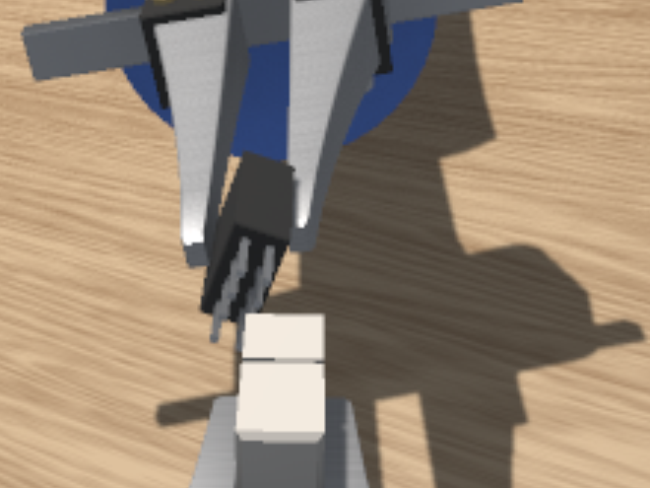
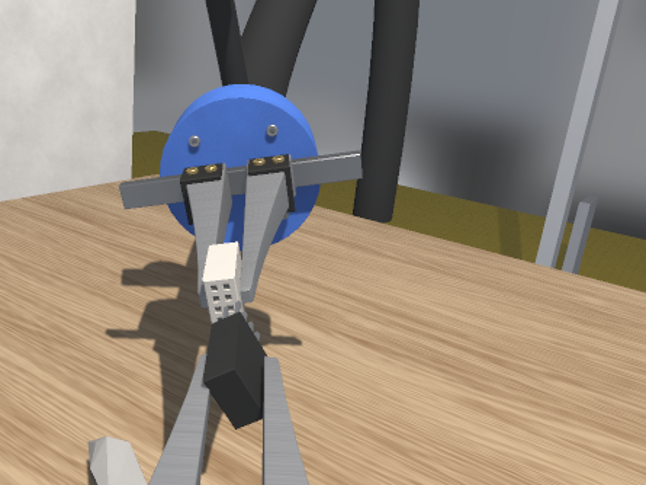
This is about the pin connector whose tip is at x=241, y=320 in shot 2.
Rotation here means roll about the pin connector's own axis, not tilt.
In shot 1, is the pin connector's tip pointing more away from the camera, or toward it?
toward

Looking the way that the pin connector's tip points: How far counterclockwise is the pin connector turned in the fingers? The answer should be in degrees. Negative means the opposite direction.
+30

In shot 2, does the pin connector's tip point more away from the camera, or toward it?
away

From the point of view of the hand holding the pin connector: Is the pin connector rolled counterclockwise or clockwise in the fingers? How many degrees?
30° counterclockwise
